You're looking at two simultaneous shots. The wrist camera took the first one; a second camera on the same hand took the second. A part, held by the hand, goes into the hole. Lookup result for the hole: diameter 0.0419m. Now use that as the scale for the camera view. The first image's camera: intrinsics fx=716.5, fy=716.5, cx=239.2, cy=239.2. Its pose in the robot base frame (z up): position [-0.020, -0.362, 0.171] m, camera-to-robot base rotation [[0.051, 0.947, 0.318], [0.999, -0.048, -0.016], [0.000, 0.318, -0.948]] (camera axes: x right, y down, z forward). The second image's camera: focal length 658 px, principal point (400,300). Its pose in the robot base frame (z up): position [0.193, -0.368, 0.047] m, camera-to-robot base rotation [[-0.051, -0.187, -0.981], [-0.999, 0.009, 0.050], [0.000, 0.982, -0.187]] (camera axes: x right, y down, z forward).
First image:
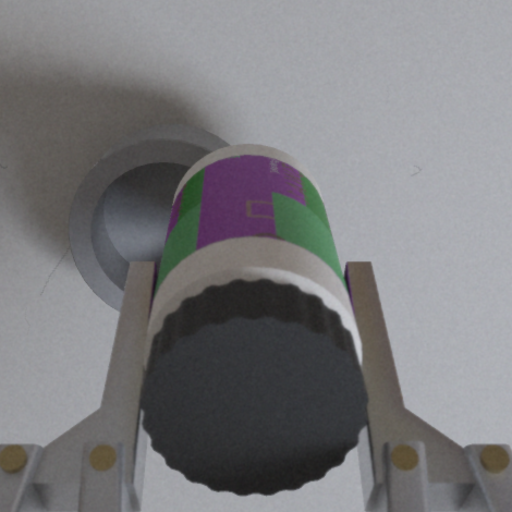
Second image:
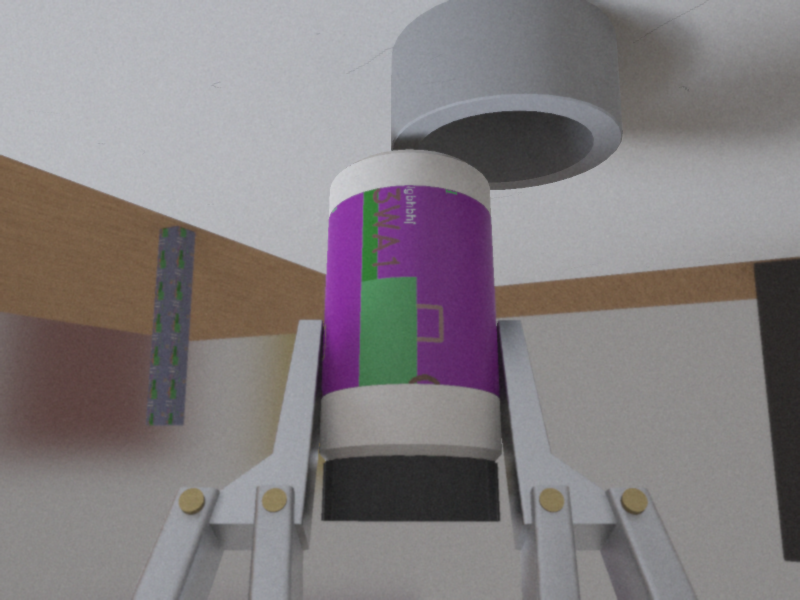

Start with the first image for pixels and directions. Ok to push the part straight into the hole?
Not yet. Tilt the part's back end 8.1° towards the camera, pivoting on its leading end. Shift the part 21 mm left and 12 mm away from the camera. Then push it straight in.
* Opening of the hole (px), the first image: (166,236)
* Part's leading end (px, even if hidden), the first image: (247,212)
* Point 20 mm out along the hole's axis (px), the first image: (158,261)
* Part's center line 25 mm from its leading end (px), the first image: (249,257)
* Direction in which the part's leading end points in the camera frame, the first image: [0.00, -0.45, 0.89]
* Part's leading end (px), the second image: (409,188)
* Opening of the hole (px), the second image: (504,151)
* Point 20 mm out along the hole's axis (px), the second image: (506,230)
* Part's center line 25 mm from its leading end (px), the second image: (410,280)
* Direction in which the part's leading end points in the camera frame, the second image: [0.00, -0.95, 0.32]
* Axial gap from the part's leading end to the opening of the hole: 6 mm
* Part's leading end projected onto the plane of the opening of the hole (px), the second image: (409,164)
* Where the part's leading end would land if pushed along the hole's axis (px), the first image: (247,206)
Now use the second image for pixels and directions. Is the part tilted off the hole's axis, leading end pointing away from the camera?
Yes
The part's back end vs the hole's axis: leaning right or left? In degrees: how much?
0.6° right
